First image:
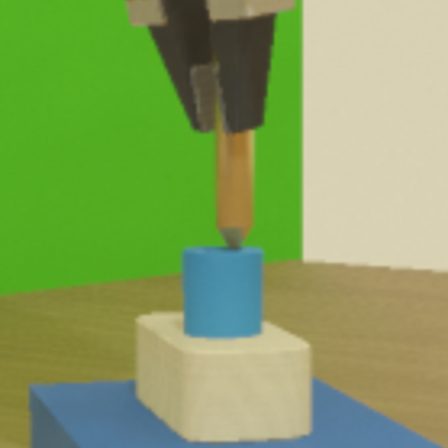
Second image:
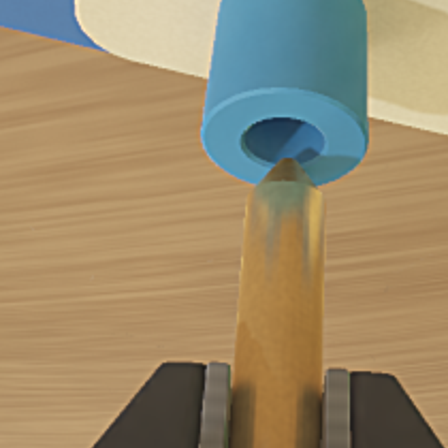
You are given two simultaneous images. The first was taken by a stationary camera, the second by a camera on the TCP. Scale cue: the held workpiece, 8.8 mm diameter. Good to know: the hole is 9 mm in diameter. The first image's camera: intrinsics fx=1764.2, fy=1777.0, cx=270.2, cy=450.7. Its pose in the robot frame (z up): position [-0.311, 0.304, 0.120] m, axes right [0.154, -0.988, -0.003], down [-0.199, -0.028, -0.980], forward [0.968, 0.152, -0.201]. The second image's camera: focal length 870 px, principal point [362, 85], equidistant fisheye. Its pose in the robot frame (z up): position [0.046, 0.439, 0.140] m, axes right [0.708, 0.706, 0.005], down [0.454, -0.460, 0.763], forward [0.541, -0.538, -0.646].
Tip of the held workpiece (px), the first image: [234, 248]
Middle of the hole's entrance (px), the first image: [222, 249]
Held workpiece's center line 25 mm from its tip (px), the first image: [233, 139]
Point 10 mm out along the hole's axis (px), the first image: [222, 206]
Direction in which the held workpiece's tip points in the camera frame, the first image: [0.00, 0.98, 0.20]
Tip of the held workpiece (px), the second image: [288, 163]
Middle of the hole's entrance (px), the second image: [284, 144]
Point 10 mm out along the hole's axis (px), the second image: [279, 222]
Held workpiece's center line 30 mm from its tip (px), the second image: [276, 417]
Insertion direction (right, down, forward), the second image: [-0.01, -0.76, 0.65]
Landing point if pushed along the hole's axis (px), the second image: [288, 163]
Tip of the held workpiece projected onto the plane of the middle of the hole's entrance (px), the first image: [234, 248]

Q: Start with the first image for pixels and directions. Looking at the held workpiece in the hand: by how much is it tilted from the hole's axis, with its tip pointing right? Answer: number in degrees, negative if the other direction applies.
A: 0

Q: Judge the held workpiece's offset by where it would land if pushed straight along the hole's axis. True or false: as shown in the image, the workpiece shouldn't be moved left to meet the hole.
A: False

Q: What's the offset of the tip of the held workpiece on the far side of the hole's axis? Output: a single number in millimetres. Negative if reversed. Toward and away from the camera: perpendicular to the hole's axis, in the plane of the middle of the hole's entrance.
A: 2.2

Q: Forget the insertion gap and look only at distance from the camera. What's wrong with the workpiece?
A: Too far from the camera.
